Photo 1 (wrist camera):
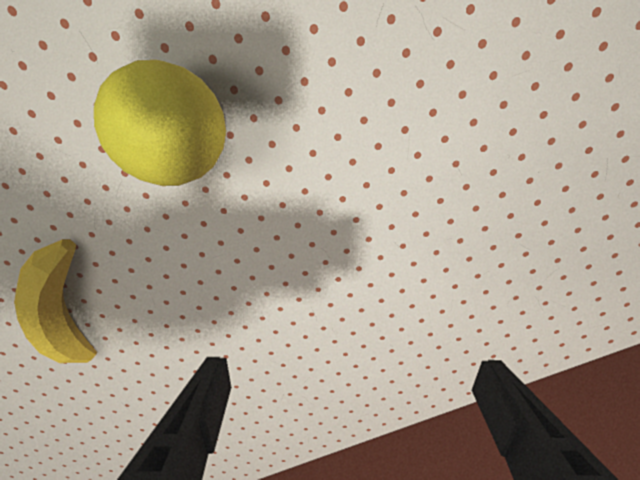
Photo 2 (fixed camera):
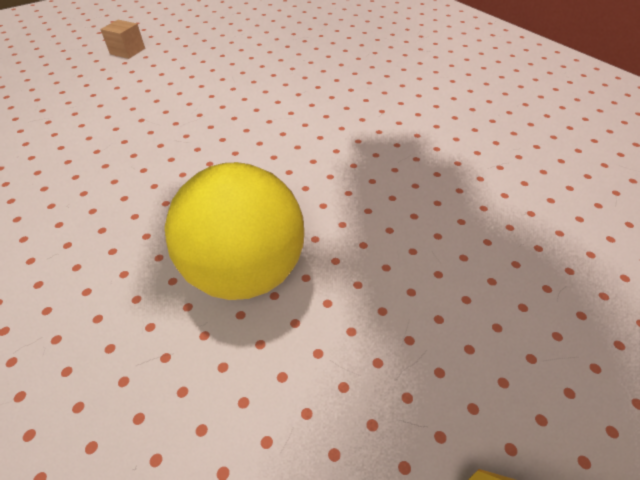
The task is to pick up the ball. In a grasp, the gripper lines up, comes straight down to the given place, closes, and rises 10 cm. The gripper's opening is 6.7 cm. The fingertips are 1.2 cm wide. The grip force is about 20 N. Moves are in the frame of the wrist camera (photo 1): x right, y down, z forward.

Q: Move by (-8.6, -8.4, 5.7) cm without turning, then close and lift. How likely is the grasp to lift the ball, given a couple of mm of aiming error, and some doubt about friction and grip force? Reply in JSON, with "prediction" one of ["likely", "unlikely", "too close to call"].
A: {"prediction": "too close to call"}

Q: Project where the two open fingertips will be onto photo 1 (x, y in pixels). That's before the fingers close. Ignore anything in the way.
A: (69, 130) and (221, 133)

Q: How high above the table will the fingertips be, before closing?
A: 4.5 cm

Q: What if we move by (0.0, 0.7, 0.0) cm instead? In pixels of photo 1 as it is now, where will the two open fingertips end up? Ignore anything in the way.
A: (229, 397) and (475, 399)

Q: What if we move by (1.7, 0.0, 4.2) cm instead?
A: (301, 329) and (468, 331)
